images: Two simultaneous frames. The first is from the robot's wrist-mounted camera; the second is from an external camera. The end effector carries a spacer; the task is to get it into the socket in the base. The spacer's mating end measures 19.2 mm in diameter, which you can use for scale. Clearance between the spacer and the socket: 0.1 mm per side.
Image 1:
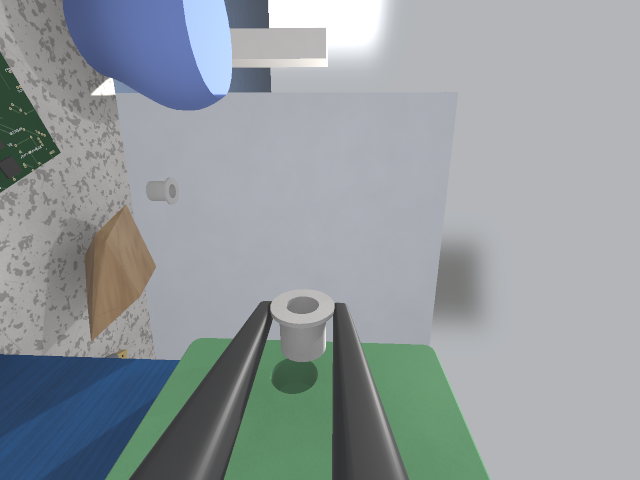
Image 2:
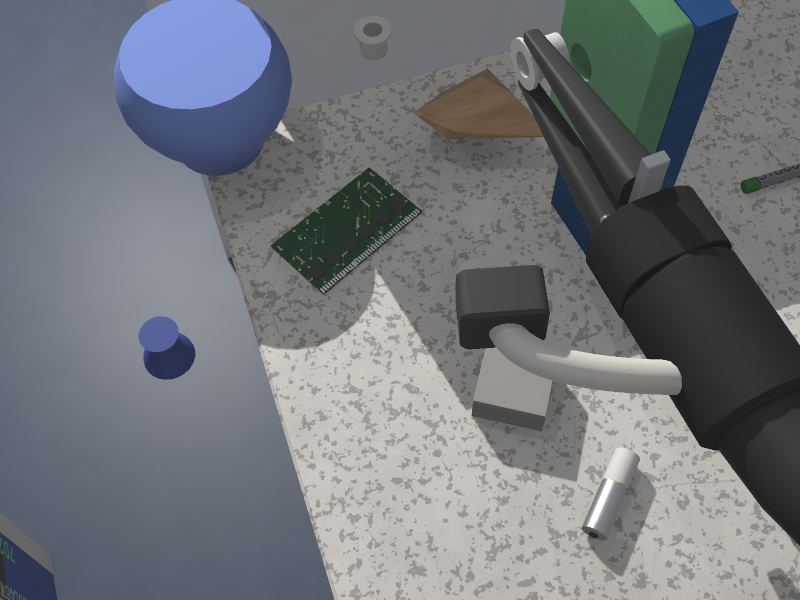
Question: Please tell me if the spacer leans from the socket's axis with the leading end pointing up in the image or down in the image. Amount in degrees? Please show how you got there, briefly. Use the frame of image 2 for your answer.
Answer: Leading end at (559, 51)
20 mm back along its center line: (523, 64)
If it were straight, that would be at (524, 65)
The difference has a component of 1.2 px up in the image
At about 2.09 px/mm, that's 1.2 / 2.09 = 0.6 mm
Its rear end leans asin(0.6 / 20) = 2° that way, so its leading end points down in the image
Final answer: Down, 2 degrees
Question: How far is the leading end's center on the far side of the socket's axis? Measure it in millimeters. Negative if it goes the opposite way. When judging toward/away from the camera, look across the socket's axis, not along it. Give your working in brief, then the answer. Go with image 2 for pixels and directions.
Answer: Image 2: leading end at (559, 51), socket at (581, 62)
Image 1: leading end at (303, 346), socket at (294, 374)
Let g be the gap along the axis, d the offset away from image 2's camera, and s the offset downward in image 2
s ≈ -8.5 mm
In image 2 it looks 7.8 mm out along the axis: 0.9 g + 0.43 d = 7.8
In image 1 it looks 4.3 mm across the axis (right is positive): -0.71 d - 0.71 s = 4.3
Solving: g = 7.5 mm, d = 2.4 mm
Final answer: +2.4
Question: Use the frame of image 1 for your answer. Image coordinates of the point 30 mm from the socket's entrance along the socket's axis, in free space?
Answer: (292, 313)
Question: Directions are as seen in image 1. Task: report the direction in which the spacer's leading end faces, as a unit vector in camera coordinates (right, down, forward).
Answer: [0.00, 0.94, 0.34]
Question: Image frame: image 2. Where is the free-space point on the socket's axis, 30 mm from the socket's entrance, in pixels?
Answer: (527, 83)
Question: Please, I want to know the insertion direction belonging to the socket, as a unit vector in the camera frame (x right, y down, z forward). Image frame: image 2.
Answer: [0.90, -0.38, 0.20]
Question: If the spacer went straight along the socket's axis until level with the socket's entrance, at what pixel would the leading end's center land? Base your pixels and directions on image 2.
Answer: (573, 46)
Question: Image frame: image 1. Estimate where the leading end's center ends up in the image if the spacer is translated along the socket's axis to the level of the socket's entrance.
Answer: (303, 360)
